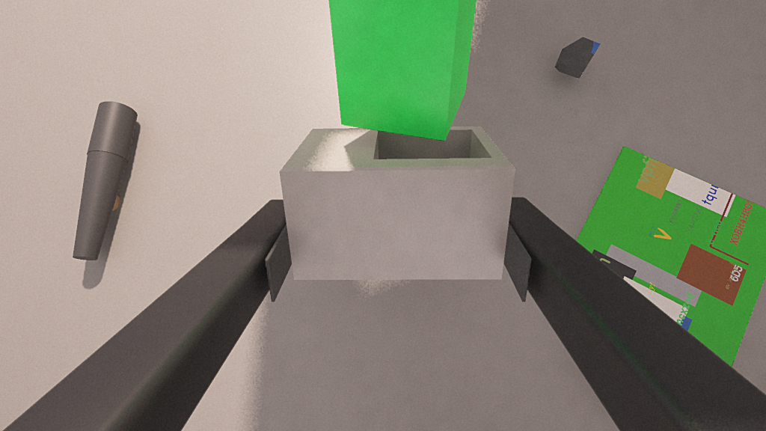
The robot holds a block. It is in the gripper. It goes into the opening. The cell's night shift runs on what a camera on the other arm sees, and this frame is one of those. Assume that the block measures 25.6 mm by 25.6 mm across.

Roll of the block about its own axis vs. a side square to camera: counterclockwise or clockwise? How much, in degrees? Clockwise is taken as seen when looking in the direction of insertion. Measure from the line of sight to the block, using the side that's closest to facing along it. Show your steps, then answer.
Across its leading end, its midline runs from (362, 102) to (453, 115)
Square to the camera, that would run from (359, 108) to (454, 109)
So it's rolled about 16° clockwise
Answer: Clockwise, 16°

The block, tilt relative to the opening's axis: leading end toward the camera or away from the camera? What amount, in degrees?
Away, 17°

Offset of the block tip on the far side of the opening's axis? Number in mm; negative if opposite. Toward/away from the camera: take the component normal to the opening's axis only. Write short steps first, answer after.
Leading end at (406, 109), opening at (428, 142)
Gap along the axis ≈ 7.2 mm
Pushed straight in, it lands at (406, 136)
Its miss has a component of 5.9 px away from the camera
Scale that way ≈ 1.01 px/mm
Offset = 5.9 / 1.01 = 5.8 mm
Answer: 5.8

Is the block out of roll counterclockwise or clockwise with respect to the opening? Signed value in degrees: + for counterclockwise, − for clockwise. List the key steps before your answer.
Across its leading end, its midline runs from (362, 102) to (453, 115)
Matched to the opening, that would run from (359, 109) to (454, 108)
So it's rolled about 17° clockwise
Answer: -17

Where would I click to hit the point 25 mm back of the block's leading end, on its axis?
(408, 3)

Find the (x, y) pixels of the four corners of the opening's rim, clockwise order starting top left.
(377, 130), (471, 129), (492, 157), (373, 159)

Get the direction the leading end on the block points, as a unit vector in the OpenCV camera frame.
[0.02, 0.74, 0.68]

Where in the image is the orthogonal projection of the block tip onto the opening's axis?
(428, 113)
